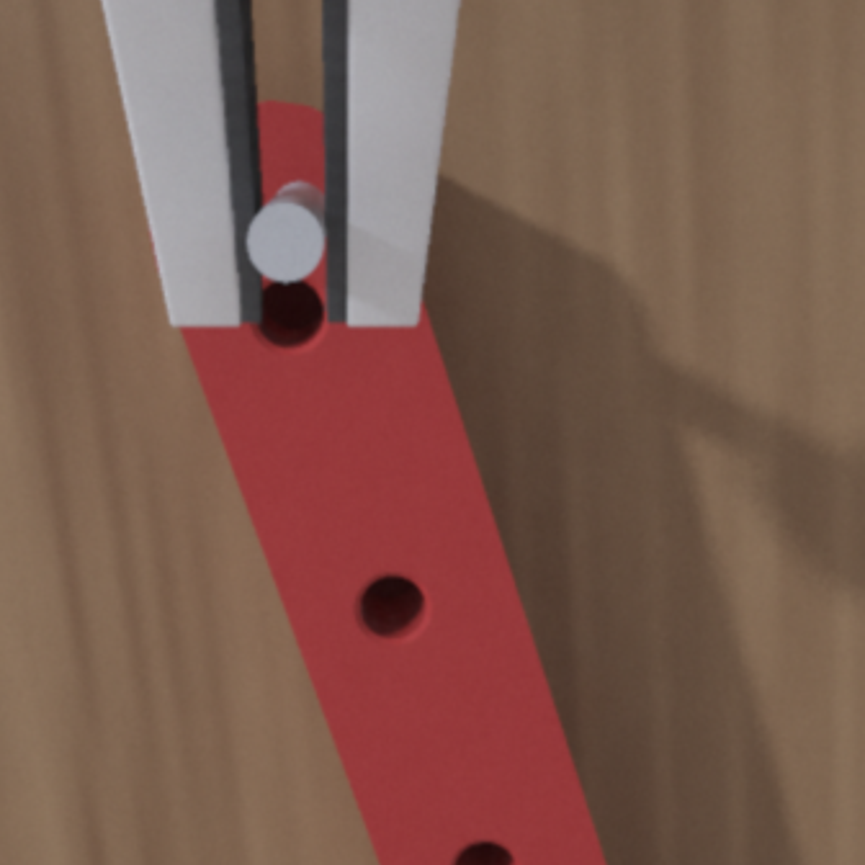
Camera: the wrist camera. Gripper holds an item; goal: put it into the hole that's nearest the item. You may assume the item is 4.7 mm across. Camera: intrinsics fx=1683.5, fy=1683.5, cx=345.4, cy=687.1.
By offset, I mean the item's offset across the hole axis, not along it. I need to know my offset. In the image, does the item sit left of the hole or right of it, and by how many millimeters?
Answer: Right of it, 1.1 mm

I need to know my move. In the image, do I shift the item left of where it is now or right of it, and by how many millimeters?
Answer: Left of it, 1.1 mm

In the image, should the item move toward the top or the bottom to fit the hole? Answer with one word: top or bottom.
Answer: bottom

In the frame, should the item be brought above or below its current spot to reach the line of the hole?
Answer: Below

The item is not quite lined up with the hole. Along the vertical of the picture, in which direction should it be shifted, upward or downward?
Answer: Downward
